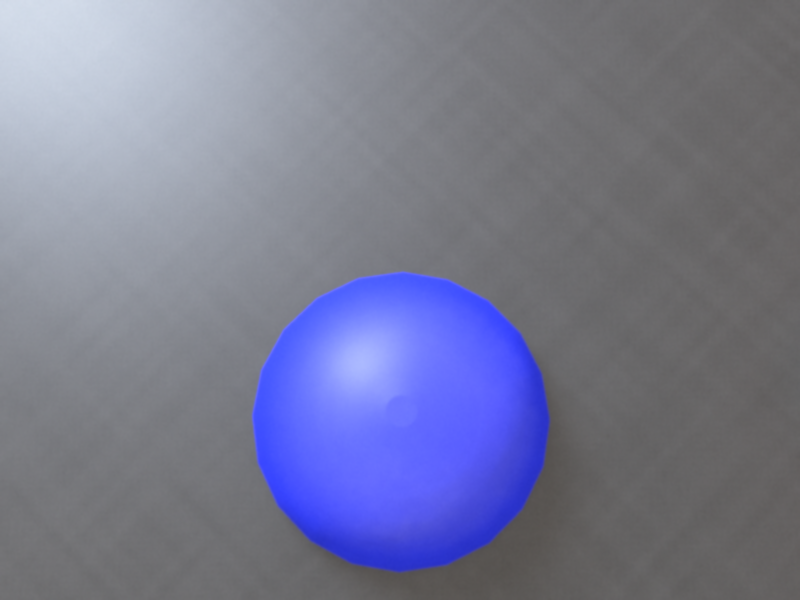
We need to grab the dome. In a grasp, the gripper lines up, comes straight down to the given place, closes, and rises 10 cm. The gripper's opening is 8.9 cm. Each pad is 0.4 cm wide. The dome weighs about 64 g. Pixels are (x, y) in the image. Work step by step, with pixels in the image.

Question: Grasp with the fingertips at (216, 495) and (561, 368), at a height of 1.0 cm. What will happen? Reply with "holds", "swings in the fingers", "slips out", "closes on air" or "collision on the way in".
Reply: Way in: clear.
The fingers overlap it by 2.7 cm from their tips.
Width at the pads: 7.0 cm
Once gripped, the pads press on it about 15° from head-on.
Weight: about 64 g
Center of mass: (401, 416), 0.3 cm horizontally from the middle of where it's gripped
The pads can hold that.
Answer: holds
